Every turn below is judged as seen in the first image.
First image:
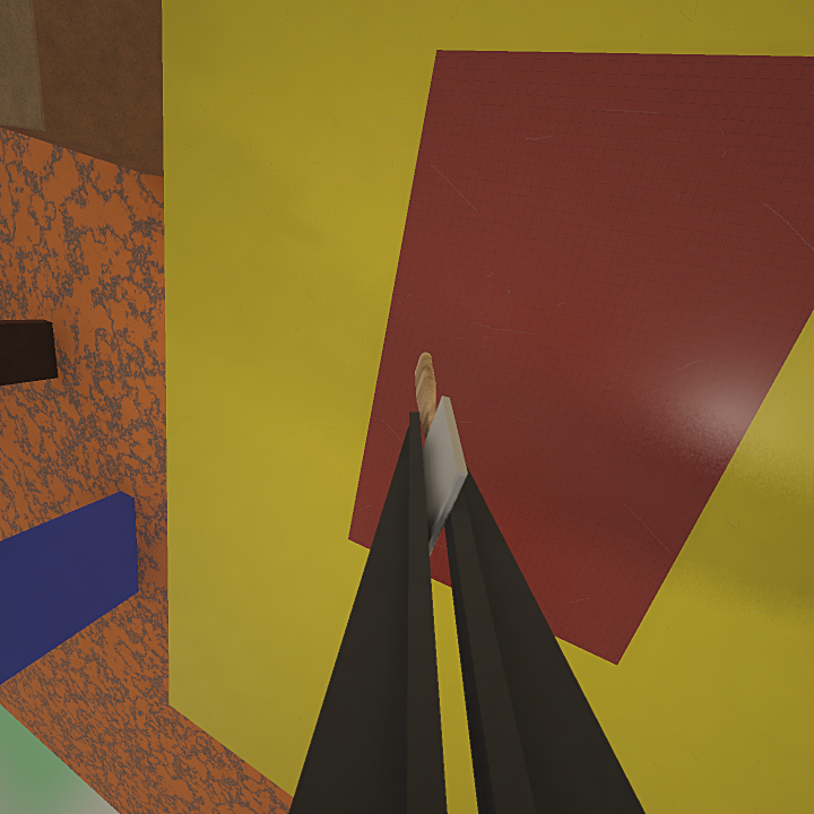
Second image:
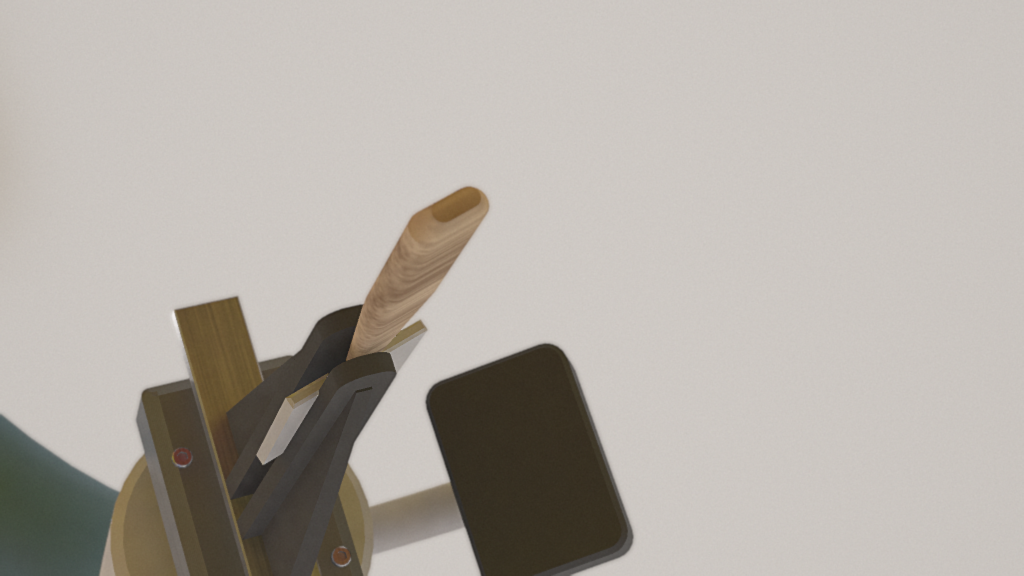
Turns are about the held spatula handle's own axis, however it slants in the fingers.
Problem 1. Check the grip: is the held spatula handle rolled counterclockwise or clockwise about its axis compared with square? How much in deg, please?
Clockwise, 17 degrees
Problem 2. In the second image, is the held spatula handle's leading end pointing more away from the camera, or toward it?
Toward
